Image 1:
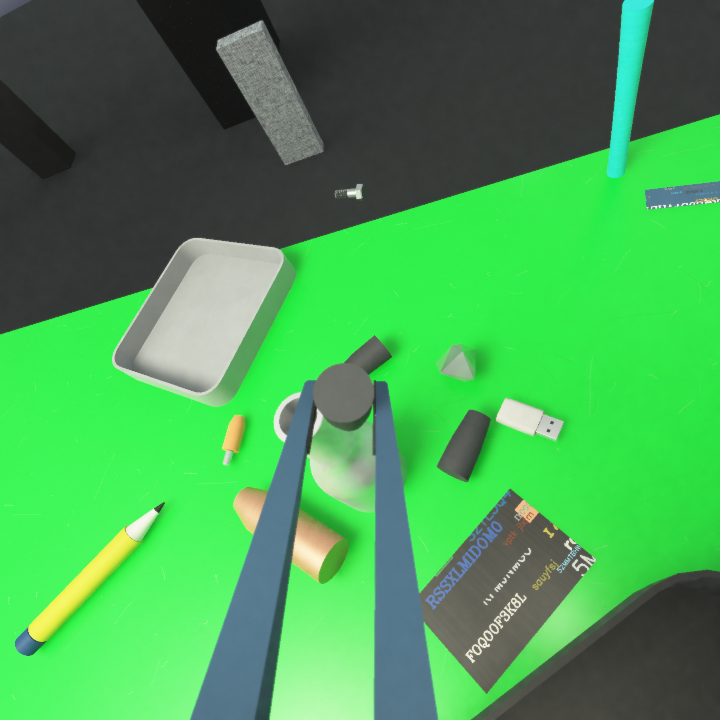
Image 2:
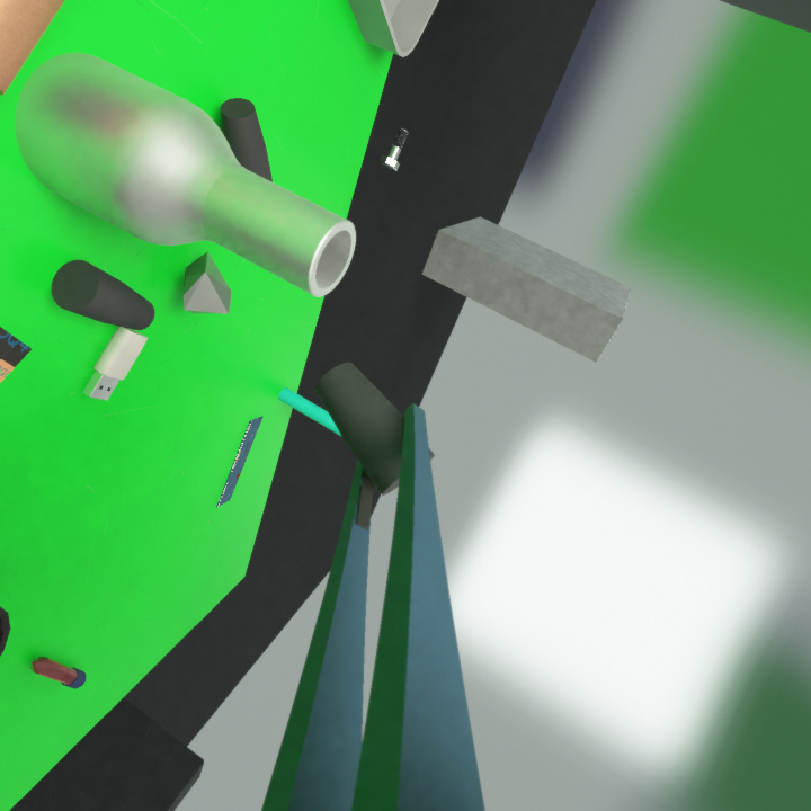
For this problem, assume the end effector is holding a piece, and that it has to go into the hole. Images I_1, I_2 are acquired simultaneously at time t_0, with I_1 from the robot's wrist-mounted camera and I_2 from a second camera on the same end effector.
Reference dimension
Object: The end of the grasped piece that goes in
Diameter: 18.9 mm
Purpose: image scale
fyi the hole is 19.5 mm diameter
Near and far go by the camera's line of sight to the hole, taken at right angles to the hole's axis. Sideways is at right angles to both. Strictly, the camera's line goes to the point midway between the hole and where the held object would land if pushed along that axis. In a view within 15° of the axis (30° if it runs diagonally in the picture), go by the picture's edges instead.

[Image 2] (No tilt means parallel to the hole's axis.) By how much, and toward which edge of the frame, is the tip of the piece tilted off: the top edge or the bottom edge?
21° toward the top edge

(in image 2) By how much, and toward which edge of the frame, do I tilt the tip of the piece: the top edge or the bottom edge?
21° toward the bottom edge

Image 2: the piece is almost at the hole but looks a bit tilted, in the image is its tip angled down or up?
its tip is angled up.

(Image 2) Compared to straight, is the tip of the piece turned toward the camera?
No

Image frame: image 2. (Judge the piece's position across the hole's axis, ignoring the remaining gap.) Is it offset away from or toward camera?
Away

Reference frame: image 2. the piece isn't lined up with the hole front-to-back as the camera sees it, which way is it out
back, away from the camera

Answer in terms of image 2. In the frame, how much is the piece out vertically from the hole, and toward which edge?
32.3 mm, toward the bottom edge
